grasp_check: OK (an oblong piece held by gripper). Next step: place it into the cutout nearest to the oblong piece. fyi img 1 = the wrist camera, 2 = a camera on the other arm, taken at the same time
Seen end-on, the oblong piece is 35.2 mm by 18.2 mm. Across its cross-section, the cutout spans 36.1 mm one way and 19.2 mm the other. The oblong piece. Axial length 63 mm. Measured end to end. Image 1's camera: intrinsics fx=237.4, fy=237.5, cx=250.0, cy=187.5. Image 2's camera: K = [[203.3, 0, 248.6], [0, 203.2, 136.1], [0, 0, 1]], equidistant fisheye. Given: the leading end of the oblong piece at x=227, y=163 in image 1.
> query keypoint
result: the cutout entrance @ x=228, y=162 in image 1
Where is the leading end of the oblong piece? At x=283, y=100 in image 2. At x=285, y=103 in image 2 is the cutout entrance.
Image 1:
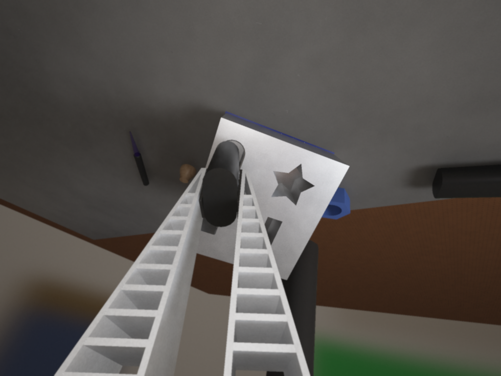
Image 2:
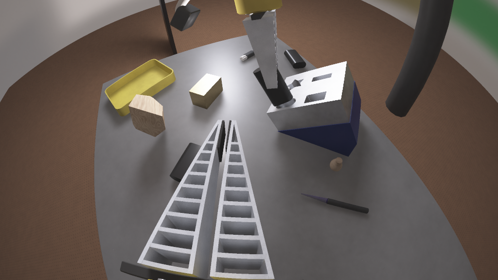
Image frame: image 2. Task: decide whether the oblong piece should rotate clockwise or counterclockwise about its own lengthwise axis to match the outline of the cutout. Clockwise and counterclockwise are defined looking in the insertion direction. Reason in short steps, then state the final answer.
Across its leading end, its midline runs from x=273, y=104 to x=292, y=97
Matched to the cutout, that would run from x=274, y=102 to x=292, y=98
So it's rolled about 19° counterclockwise
So: clockwise

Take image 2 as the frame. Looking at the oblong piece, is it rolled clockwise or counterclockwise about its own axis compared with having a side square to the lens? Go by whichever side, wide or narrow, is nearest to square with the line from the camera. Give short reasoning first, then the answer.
Across its leading end, its midline runs from x=273, y=104 to x=292, y=97
Square to the camera, that would run from x=273, y=106 to x=292, y=95
So it's rolled about 17° clockwise
So: clockwise

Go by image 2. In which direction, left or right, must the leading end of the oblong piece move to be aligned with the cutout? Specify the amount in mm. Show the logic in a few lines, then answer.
Leading end at x=283, y=100, cutout at x=285, y=103
Gap along the axis ≈ 6.0 mm
Pushed straight in, it lands at x=284, y=103
Its miss has a component of 0.8 px left
Scale that way ≈ 0.62 px/mm
Offset = 0.8 / 0.62 = 1.3 mm
So: 1.3 mm right

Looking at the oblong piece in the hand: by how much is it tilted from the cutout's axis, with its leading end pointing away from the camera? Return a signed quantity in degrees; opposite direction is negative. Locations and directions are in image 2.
-1
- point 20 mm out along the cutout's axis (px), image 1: x=226, y=170
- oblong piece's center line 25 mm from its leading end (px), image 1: x=225, y=174
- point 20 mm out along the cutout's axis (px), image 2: x=279, y=93
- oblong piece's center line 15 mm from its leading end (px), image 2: x=278, y=93
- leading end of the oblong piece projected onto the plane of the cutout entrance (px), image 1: x=228, y=161
